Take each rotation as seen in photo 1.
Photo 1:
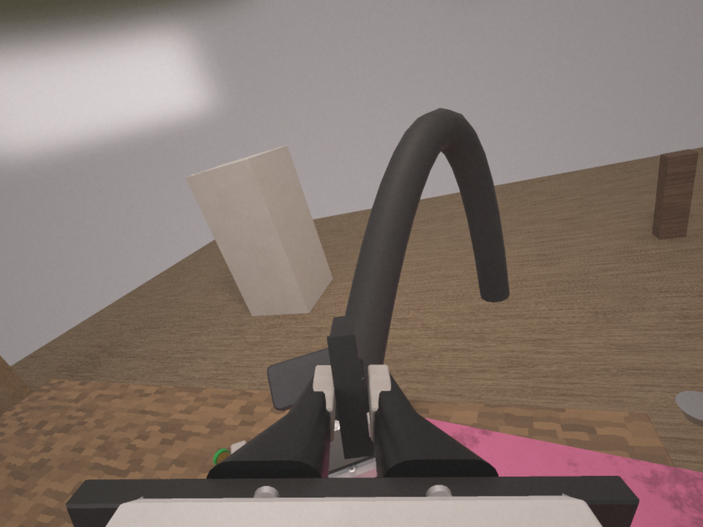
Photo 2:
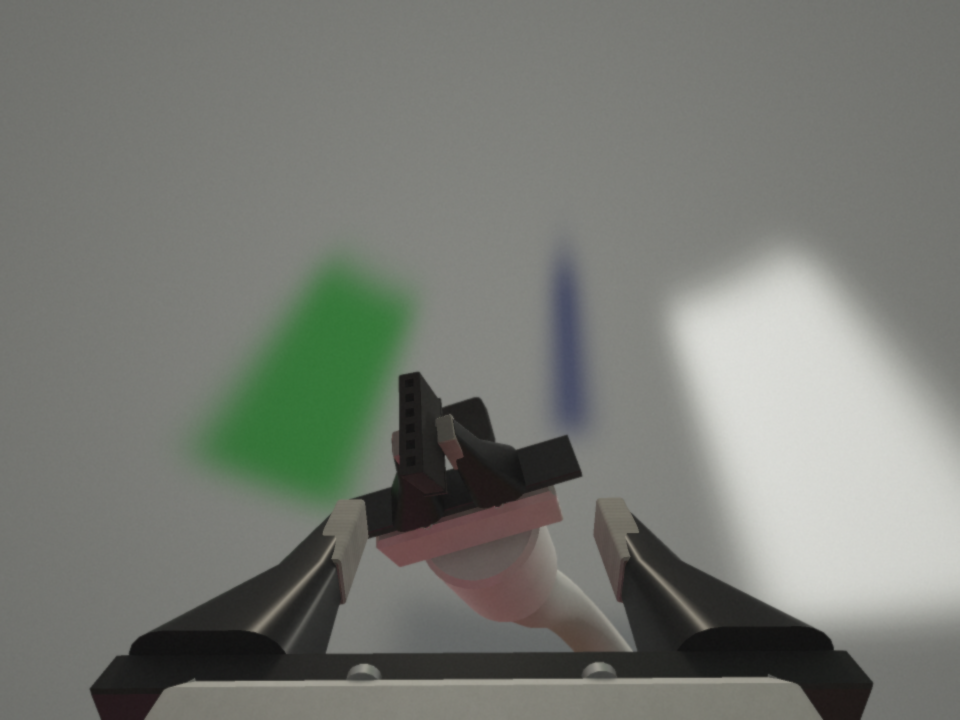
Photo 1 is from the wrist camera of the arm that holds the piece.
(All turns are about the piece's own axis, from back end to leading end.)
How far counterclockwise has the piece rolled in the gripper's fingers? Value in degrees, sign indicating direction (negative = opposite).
7
